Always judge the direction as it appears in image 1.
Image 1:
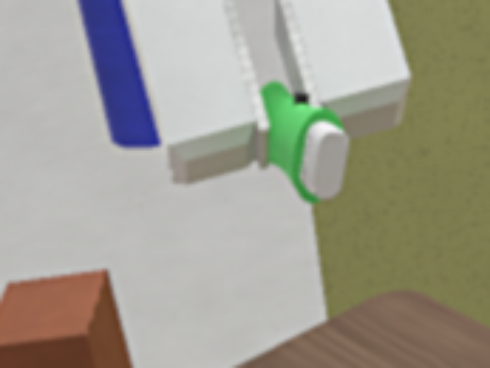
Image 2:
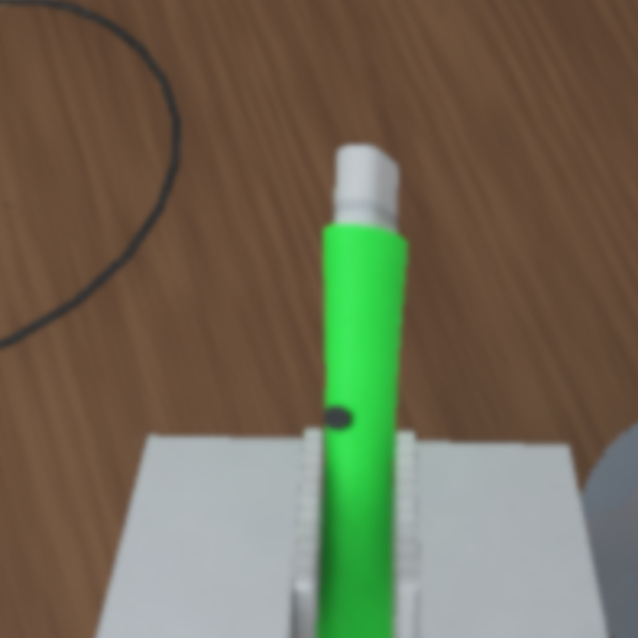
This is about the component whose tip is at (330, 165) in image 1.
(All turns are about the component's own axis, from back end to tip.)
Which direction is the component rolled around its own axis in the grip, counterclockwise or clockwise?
Clockwise
